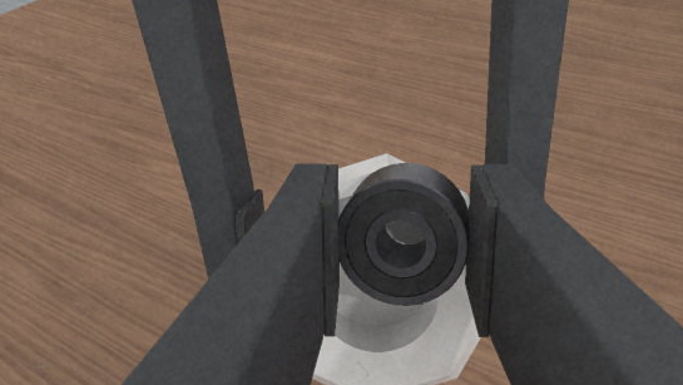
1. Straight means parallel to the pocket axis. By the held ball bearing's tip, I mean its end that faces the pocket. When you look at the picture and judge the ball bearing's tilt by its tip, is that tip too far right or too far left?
The tip is too far right.
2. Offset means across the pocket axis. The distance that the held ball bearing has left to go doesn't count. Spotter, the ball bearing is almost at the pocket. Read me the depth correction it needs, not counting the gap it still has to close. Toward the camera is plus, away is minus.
-14 mm
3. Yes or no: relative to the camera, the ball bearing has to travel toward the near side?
No
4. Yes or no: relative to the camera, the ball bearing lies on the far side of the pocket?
No
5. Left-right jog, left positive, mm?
7 mm
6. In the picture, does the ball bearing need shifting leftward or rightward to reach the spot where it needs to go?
It needs shifting leftward.
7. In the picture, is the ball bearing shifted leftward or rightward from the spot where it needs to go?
It's shifted rightward.
